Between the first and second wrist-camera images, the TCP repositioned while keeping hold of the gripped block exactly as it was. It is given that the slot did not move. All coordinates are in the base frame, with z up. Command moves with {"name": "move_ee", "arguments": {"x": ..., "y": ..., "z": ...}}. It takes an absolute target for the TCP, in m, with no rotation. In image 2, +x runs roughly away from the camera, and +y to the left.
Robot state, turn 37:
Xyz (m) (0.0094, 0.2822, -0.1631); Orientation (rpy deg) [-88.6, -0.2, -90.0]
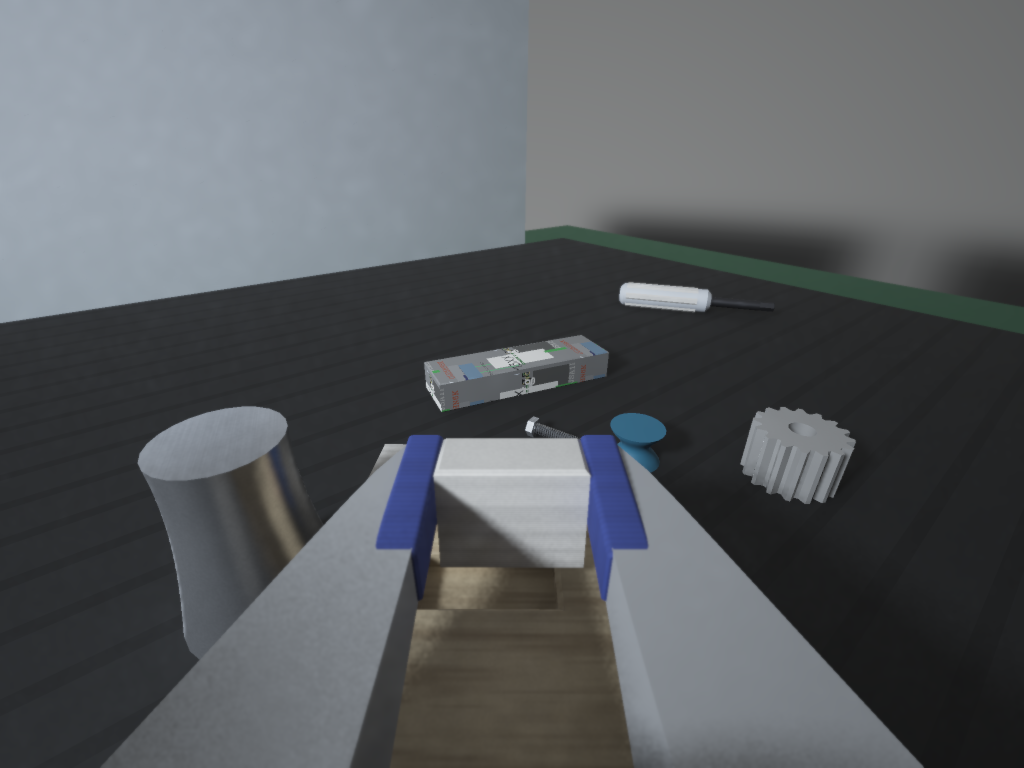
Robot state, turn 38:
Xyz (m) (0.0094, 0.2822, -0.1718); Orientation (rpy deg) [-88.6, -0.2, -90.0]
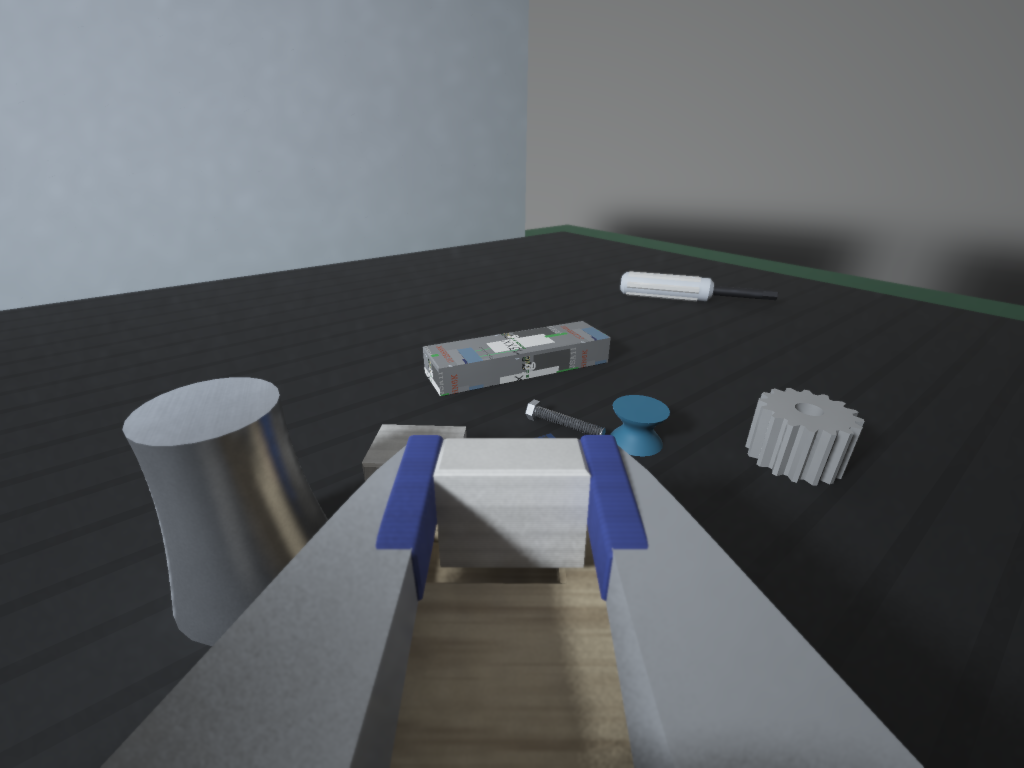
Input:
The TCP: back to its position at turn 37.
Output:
{"name": "move_ee", "arguments": {"x": 0.0094, "y": 0.2822, "z": -0.1631}}
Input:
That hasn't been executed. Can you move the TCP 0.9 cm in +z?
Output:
{"name": "move_ee", "arguments": {"x": 0.0094, "y": 0.2822, "z": -0.1628}}
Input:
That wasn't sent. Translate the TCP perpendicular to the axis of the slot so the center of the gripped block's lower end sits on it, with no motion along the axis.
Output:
{"name": "move_ee", "arguments": {"x": 0.0090, "y": 0.2878, "z": -0.1718}}
